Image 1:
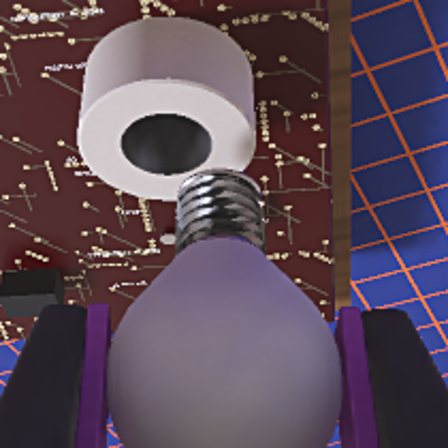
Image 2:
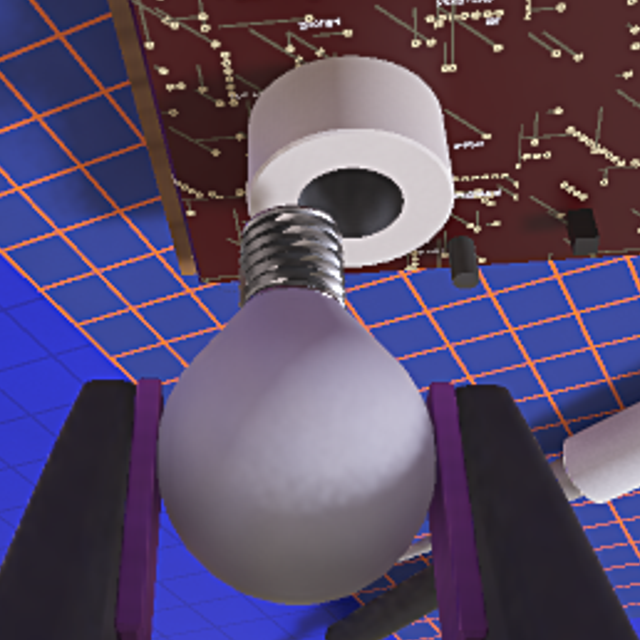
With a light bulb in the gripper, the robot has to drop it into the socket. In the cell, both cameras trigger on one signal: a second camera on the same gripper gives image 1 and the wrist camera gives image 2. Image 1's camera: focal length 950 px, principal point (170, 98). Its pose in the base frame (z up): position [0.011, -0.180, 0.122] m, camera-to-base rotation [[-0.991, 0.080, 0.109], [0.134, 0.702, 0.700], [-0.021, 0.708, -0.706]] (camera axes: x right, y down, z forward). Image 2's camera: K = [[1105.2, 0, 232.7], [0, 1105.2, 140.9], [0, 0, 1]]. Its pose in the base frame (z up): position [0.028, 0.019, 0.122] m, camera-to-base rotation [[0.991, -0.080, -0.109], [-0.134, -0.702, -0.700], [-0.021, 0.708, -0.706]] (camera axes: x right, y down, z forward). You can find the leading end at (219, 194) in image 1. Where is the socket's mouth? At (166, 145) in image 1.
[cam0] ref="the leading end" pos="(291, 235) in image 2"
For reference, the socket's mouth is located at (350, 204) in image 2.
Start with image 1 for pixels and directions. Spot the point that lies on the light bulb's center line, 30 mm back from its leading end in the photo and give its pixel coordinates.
(223, 396)
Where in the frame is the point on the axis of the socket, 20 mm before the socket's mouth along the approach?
(162, 263)
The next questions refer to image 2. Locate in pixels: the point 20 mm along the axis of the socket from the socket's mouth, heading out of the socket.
(360, 341)
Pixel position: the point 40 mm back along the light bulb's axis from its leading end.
(297, 577)
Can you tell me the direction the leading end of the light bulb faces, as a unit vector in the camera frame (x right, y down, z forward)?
[0.02, -0.72, 0.70]
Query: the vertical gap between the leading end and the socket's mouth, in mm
6.9 mm
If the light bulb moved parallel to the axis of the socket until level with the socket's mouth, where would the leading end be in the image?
(290, 191)
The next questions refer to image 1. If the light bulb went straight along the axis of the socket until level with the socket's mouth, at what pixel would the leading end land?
(218, 156)
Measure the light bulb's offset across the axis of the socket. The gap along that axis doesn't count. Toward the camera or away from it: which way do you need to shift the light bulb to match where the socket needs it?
Toward
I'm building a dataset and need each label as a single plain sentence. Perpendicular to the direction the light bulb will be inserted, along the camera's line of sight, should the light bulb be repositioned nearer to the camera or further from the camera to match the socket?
It should be repositioned nearer to the camera.
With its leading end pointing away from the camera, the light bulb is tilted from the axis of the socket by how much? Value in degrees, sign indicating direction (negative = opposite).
1
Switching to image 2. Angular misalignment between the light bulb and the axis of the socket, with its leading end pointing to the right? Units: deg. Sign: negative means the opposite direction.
0
